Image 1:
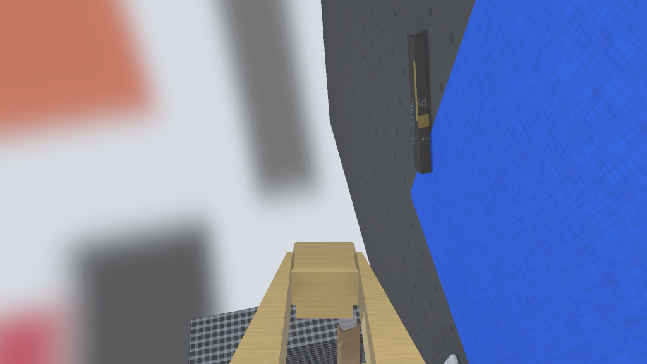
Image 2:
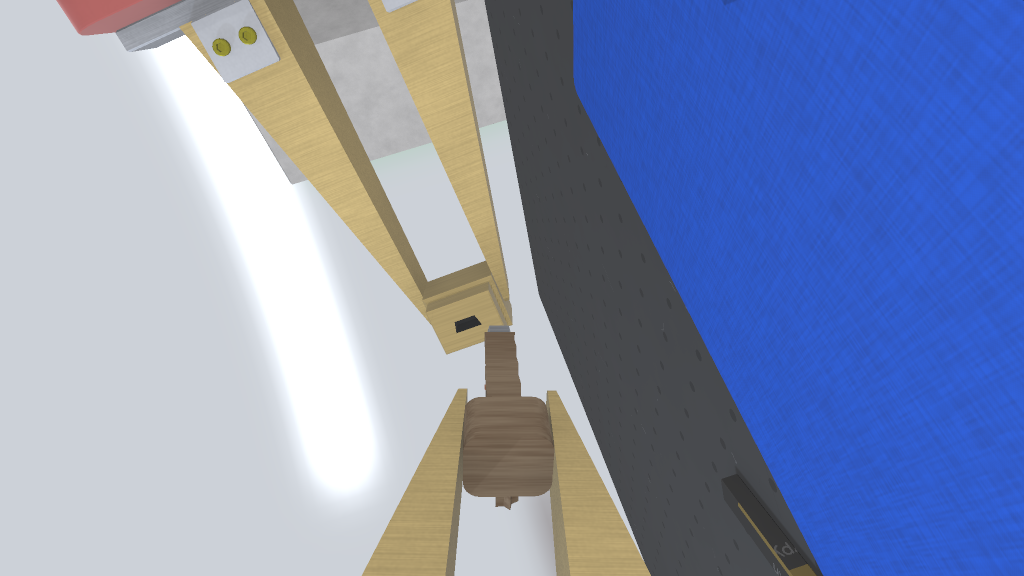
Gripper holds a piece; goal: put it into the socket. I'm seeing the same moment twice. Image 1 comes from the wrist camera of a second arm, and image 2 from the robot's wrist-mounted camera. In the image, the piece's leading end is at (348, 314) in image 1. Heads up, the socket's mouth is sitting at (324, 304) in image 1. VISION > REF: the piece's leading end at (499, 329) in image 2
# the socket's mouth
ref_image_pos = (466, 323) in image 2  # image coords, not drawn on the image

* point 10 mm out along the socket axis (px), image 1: (324, 323)
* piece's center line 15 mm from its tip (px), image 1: (348, 342)
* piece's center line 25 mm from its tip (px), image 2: (501, 372)
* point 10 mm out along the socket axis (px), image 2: (465, 338)
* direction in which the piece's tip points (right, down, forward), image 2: [-0.04, -0.39, 0.92]
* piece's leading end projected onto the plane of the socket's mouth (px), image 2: (498, 318)
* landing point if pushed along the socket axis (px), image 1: (349, 300)
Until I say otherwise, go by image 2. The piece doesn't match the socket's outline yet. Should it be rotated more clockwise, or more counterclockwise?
It should be rotated more counterclockwise.
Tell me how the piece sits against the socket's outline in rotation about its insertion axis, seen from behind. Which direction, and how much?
Clockwise, 23 degrees
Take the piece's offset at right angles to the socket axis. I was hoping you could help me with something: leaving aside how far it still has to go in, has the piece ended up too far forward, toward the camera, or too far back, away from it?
forward
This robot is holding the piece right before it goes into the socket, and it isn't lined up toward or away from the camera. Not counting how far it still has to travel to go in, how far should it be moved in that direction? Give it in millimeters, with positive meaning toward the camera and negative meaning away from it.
-2 mm
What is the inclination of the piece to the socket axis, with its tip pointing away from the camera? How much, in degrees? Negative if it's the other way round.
1
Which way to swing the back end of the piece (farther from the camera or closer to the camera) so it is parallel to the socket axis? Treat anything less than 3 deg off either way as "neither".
neither
